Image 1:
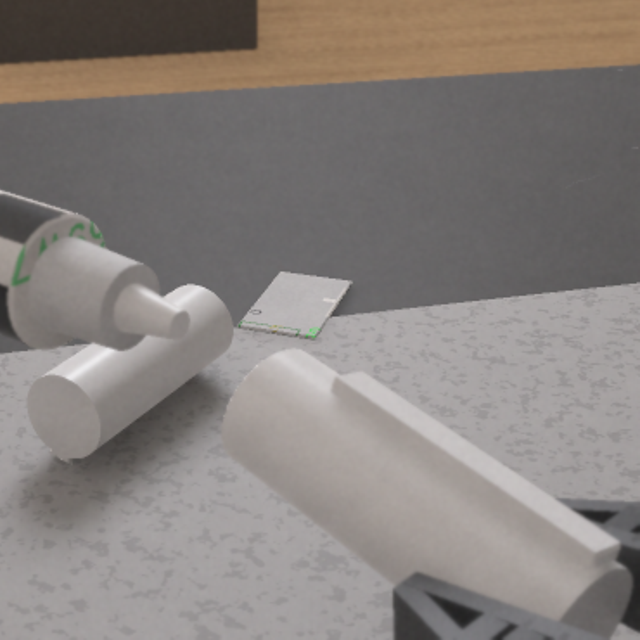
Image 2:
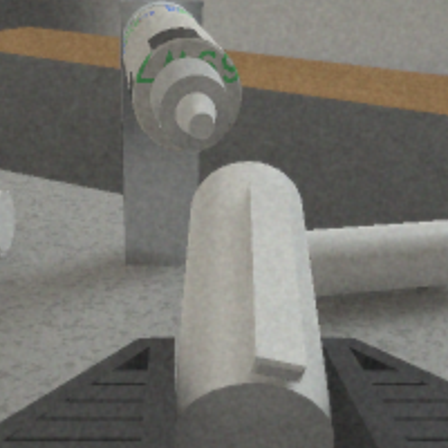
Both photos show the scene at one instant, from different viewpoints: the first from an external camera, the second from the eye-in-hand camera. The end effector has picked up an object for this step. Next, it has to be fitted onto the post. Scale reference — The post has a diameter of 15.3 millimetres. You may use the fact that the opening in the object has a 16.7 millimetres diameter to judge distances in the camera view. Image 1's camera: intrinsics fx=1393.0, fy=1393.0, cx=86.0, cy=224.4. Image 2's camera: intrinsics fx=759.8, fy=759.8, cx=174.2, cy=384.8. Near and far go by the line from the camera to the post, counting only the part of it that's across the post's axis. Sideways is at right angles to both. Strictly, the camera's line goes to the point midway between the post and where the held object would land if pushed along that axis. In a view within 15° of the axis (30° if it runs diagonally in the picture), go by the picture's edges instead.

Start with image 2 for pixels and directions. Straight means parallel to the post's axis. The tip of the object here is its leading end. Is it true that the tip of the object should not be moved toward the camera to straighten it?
Yes
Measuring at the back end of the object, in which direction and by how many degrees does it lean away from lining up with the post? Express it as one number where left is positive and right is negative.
+12.0°
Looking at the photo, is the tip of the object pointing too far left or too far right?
It's pointing too far right.
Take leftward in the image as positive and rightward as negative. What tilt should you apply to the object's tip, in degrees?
12.0°
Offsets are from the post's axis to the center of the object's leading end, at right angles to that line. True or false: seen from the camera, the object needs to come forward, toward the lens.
True
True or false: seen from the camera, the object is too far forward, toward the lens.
False
